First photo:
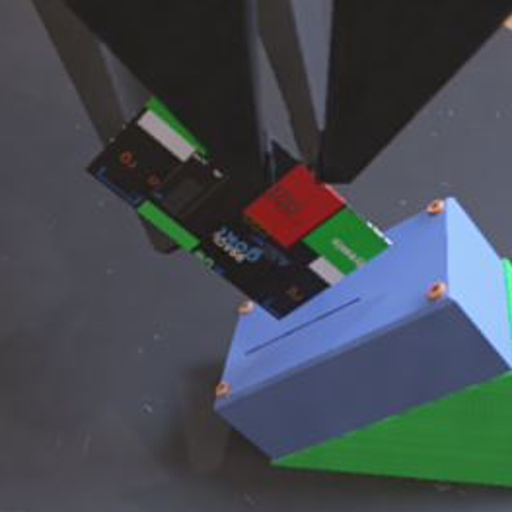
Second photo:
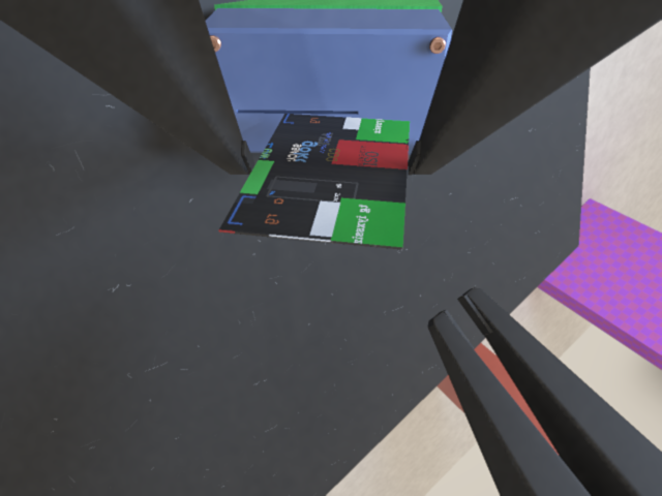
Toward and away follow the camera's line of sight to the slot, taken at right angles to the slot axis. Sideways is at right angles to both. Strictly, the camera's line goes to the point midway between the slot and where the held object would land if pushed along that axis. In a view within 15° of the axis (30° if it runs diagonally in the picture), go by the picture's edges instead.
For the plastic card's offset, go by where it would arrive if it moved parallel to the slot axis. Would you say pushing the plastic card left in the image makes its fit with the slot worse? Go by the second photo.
No

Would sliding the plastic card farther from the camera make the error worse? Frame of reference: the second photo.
No

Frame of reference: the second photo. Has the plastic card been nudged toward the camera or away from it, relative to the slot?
Toward it

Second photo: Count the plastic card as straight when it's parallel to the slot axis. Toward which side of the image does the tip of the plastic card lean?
Right

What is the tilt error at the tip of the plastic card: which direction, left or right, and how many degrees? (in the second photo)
Right, 7°

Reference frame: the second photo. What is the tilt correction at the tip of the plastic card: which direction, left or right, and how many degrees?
Left, 7°
